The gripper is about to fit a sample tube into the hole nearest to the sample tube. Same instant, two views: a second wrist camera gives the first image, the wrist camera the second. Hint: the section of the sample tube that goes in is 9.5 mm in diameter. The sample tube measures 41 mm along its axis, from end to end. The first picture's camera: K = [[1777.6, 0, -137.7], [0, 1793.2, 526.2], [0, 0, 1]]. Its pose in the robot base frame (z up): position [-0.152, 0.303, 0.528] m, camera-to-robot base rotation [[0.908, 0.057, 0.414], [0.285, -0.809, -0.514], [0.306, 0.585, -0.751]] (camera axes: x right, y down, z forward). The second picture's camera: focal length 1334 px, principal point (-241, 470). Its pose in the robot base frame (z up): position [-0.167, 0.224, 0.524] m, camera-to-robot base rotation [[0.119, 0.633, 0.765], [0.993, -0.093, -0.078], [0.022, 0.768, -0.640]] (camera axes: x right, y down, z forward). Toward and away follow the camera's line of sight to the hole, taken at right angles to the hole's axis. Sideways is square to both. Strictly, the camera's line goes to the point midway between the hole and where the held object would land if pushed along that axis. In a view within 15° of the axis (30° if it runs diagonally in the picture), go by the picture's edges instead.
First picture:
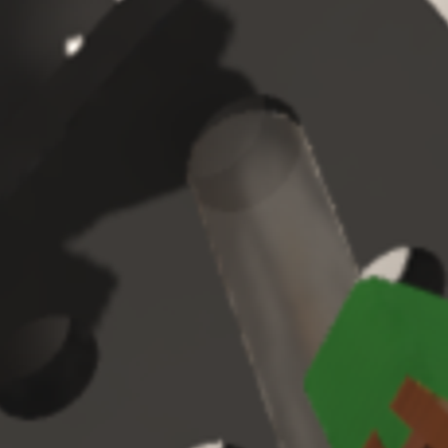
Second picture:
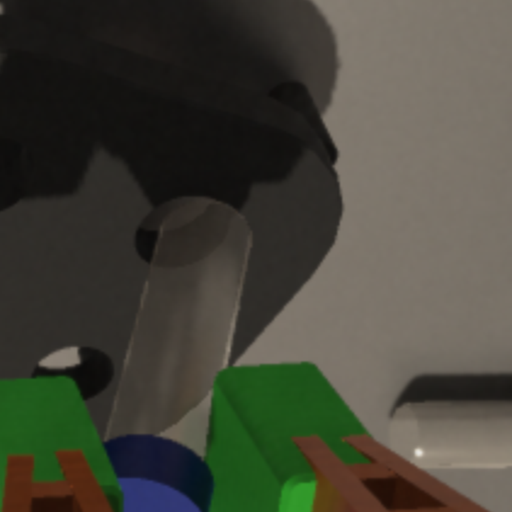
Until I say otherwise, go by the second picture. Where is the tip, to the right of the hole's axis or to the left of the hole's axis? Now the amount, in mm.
Right, 2.4 mm
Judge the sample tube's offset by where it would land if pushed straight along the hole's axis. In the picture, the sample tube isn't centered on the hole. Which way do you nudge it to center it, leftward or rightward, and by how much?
Leftward, 2.4 mm
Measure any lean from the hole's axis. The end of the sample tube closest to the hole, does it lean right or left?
It leans right.
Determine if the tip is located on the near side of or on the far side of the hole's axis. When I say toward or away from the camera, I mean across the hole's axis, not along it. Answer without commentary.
Near side
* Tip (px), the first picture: (243, 150)
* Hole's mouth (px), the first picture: (245, 154)
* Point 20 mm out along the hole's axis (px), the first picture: (373, 273)
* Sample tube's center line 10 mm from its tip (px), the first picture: (279, 247)
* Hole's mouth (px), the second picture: (181, 232)
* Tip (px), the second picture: (206, 232)
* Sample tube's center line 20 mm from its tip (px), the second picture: (176, 360)
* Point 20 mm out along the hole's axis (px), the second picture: (226, 362)
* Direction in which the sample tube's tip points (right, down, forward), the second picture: [0.34, -0.73, 0.59]
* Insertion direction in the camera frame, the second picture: [-0.02, -0.77, 0.64]
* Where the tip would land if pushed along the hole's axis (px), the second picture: (198, 211)
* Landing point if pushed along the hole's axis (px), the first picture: (223, 132)
